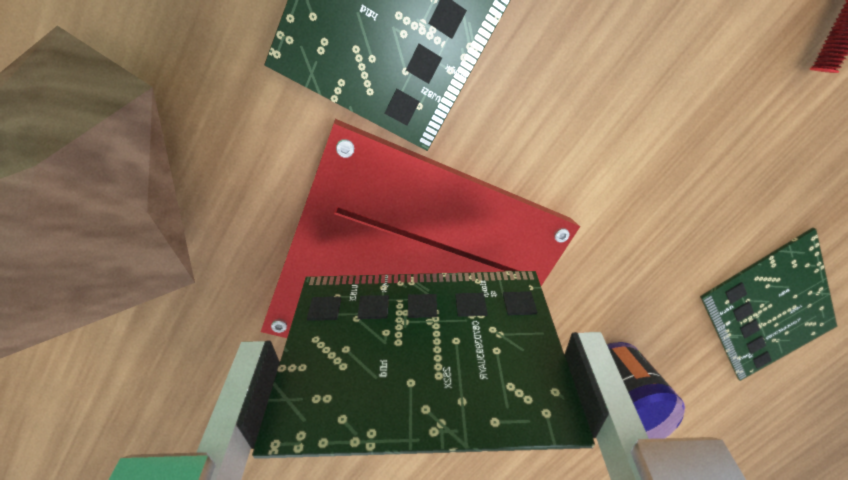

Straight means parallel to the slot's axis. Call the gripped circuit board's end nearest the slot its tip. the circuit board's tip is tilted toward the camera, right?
yes
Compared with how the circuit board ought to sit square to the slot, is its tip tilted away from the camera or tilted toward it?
Toward it
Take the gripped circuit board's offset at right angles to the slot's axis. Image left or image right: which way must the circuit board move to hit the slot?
Image right
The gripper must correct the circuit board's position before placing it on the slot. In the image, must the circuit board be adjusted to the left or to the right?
To the right
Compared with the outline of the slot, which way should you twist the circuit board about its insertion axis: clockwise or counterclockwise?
Twist it clockwise.
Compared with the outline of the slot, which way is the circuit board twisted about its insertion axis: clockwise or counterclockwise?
It's twisted counterclockwise.
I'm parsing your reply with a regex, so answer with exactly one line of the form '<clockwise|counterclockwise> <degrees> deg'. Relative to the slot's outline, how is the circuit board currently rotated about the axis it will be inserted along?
counterclockwise 27 deg
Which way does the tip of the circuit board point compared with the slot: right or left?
Right
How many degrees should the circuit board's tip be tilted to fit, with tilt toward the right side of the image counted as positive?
-10°
